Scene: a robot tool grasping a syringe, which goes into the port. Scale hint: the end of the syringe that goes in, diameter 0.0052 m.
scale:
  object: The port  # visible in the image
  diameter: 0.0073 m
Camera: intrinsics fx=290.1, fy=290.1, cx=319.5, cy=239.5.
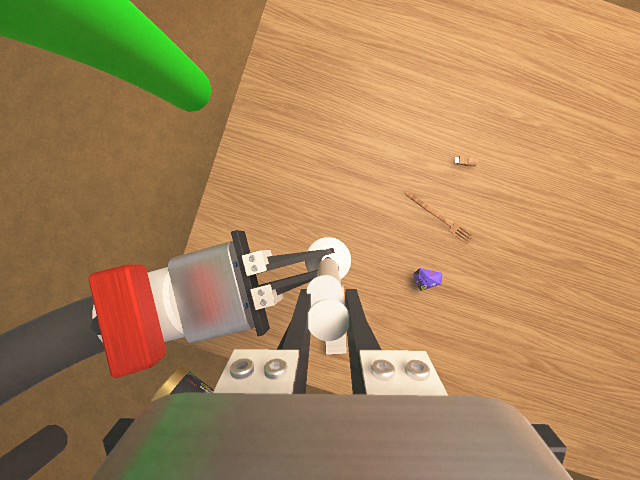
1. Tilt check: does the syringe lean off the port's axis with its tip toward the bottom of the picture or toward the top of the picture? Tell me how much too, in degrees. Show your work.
Tip at (328, 260)
50 mm back along its center line: (328, 278)
If it were straight, that would be at (328, 263)
The difference has a component of 14.5 px toward the bottom of the picture
At about 1.74 px/mm, that's 14.5 / 1.74 = 8.3 mm
Its tail end leans asin(8.3 / 50) = 10° that way, so its tip points toward the top of the picture
Final answer: up, 10°

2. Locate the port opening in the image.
(327, 261)

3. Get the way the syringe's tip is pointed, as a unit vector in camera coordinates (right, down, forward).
[0.03, -0.13, 0.99]

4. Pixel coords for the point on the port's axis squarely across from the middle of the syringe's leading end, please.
(327, 262)

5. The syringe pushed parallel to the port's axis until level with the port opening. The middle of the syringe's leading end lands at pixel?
(328, 260)
